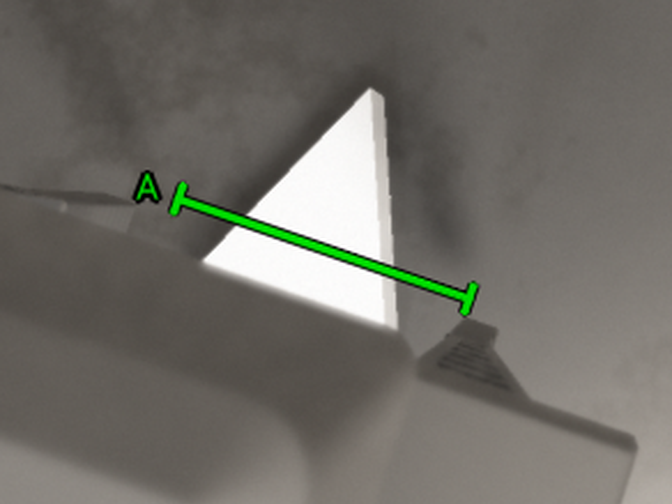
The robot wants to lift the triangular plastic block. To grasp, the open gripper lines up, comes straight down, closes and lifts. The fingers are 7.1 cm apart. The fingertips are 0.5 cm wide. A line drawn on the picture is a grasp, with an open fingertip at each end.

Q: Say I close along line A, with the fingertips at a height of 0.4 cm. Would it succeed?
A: Yes.
